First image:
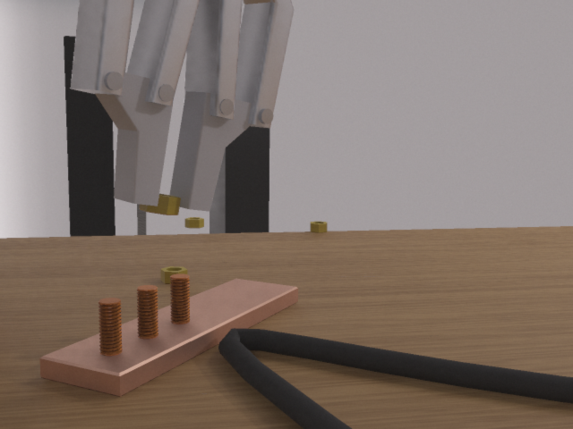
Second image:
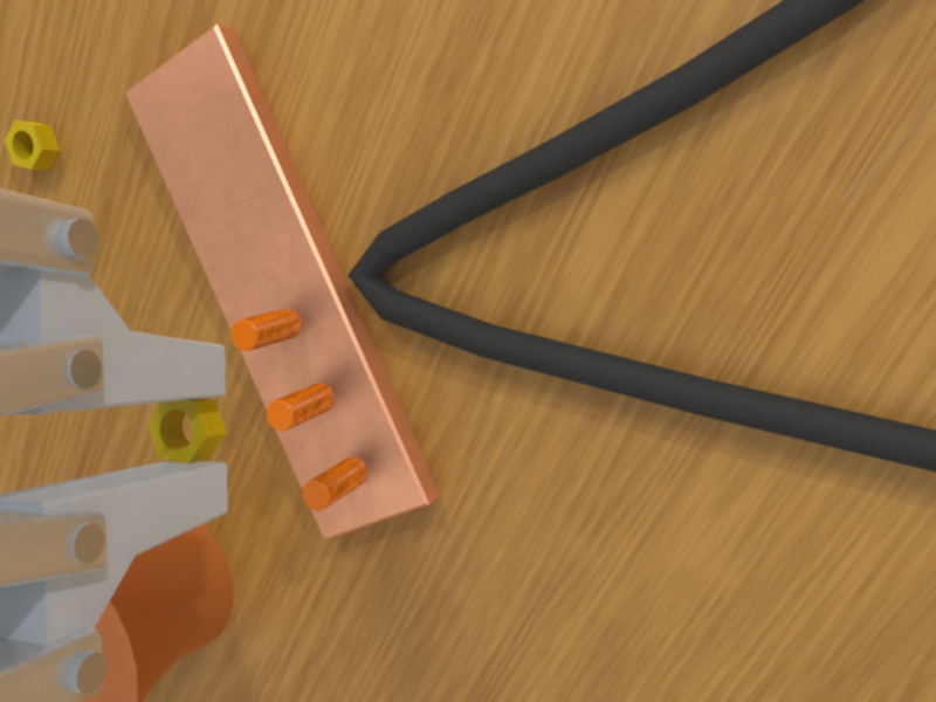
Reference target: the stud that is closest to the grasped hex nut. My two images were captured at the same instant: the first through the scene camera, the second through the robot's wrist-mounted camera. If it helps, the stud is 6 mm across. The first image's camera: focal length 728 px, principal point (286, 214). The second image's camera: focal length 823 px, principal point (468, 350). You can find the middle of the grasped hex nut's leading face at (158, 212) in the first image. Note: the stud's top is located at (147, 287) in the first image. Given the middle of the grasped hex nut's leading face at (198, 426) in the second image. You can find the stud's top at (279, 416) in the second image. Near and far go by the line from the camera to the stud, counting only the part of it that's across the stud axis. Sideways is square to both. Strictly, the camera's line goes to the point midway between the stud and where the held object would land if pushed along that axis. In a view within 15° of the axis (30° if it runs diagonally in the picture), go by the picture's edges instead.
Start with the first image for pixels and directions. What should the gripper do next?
Swing the grasped hex nut's rear end 10° to the left and 4° toward the viewer, pivoting on its leading end. Move the grasped hex nut 3.5 mm to the left and 1.8 mm toward the viewer. Then slide it straight on.
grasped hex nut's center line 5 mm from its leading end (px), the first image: (161, 195)
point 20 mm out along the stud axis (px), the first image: (145, 217)
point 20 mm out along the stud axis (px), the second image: (204, 448)
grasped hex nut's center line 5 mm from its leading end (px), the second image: (176, 429)
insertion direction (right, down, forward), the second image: [0.38, -0.19, 0.91]
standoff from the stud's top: 21.0 mm
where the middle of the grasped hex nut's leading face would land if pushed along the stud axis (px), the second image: (278, 395)
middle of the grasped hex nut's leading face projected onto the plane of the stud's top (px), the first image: (159, 285)
